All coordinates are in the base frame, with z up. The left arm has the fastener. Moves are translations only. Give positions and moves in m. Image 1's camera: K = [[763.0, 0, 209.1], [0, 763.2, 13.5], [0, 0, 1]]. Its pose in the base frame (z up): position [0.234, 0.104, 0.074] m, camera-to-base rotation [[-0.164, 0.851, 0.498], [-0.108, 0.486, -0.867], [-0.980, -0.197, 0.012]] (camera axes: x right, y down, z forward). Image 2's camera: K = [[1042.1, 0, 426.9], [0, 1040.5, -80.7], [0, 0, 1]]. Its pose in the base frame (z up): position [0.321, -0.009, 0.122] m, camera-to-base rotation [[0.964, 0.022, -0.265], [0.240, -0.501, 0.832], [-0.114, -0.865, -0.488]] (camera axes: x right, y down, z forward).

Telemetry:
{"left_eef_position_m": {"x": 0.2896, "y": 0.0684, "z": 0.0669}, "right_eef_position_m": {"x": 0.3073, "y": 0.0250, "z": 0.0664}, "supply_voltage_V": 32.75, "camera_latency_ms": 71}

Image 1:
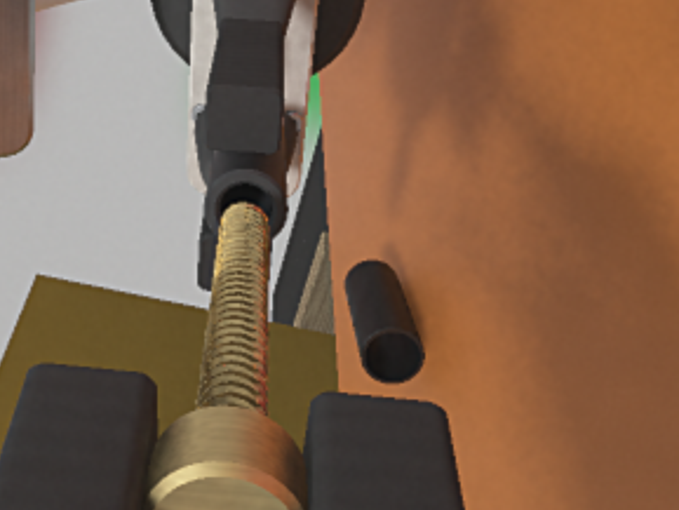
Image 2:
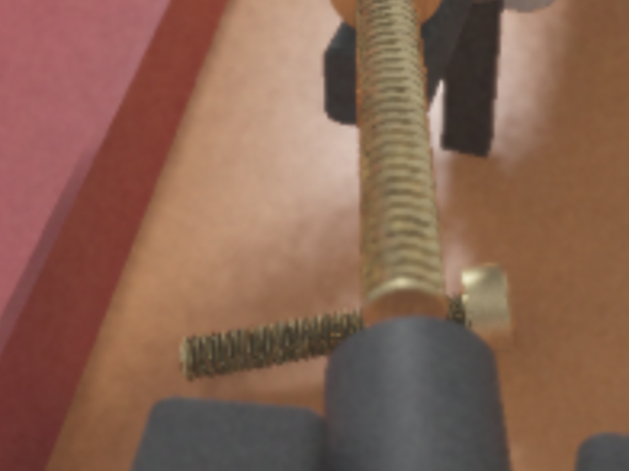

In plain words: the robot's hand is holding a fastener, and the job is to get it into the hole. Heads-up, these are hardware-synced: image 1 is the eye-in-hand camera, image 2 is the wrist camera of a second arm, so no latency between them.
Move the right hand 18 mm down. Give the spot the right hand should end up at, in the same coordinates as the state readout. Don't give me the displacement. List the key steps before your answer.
Now at {"x": 0.3073, "y": 0.0250, "z": 0.0664}
Move by {"x": 0.0000, "y": 0.0000, "z": -0.0180}
x: 0.3073 + 0.0000 = 0.3073
y: 0.0250 + 0.0000 = 0.0250
z: 0.0664 - 0.0180 = 0.0484
Answer: {"x": 0.3073, "y": 0.0250, "z": 0.0484}
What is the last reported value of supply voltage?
32.75 V
